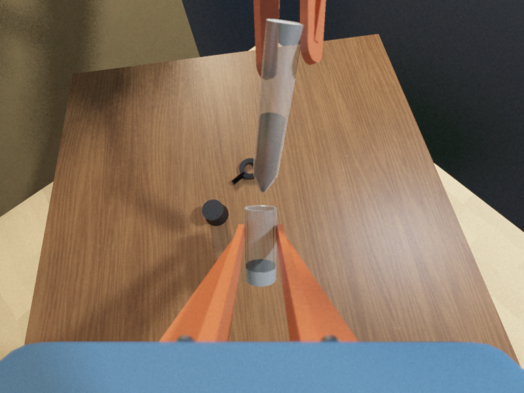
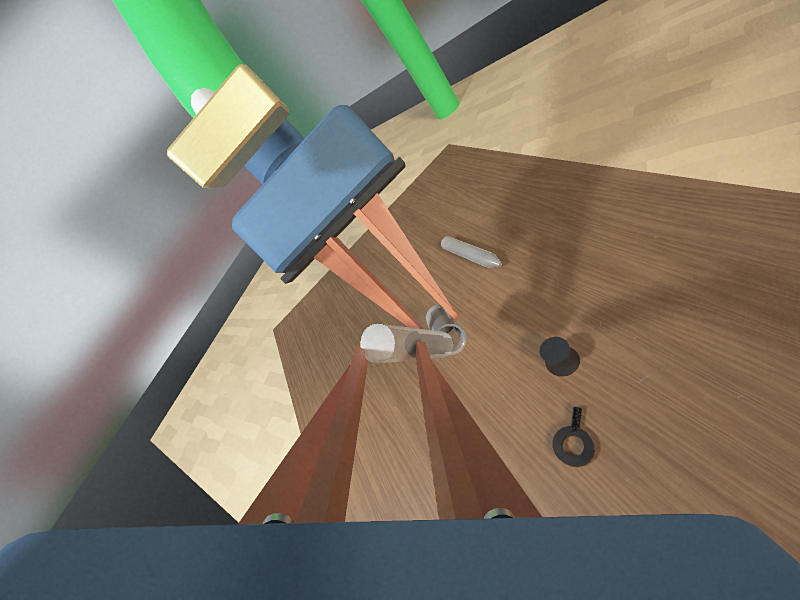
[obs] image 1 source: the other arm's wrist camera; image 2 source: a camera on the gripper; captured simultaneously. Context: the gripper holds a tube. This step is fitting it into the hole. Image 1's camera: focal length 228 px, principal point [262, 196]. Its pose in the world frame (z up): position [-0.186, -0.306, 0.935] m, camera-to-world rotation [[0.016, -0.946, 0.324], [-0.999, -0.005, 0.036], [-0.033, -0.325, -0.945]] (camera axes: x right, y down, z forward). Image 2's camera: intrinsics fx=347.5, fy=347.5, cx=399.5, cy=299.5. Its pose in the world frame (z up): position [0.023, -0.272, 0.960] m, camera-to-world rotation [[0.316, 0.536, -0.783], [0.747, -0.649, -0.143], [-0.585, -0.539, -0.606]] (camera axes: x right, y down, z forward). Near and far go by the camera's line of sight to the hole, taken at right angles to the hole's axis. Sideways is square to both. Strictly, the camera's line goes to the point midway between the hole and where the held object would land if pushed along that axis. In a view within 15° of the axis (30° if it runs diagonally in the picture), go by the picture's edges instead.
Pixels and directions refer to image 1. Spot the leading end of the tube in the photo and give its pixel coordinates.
[262, 191]
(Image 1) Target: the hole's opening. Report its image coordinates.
[260, 207]
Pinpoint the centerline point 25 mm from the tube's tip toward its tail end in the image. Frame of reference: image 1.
[267, 160]
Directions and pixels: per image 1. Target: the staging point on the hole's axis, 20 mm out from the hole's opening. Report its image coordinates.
[260, 180]
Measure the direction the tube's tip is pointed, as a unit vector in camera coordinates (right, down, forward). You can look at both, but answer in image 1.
[-0.10, 0.75, 0.66]
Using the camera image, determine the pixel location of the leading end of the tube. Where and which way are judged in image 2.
[448, 344]
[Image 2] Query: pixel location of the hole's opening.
[449, 339]
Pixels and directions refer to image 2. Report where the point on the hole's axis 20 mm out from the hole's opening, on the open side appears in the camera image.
[454, 350]
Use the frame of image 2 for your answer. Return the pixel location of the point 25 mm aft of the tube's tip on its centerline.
[434, 344]
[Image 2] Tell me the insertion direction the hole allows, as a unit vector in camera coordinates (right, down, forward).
[-0.02, -0.24, 0.97]
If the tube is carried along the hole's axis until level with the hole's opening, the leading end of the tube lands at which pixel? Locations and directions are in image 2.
[445, 338]
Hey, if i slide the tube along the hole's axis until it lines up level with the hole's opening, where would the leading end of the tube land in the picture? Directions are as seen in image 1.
[262, 208]
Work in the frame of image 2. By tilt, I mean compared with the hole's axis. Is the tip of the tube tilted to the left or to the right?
The tip is tilted to the right.
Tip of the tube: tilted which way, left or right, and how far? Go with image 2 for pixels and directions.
16° to the right
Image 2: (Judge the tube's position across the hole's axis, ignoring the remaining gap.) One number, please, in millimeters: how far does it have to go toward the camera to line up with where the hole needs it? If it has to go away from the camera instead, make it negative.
-2 mm
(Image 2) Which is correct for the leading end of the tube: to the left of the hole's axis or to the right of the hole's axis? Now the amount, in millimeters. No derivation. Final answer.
3 mm left
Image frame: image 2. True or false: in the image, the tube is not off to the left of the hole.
False
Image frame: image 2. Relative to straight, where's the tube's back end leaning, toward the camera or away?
It's leaning toward the camera.
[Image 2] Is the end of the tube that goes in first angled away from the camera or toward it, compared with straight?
away
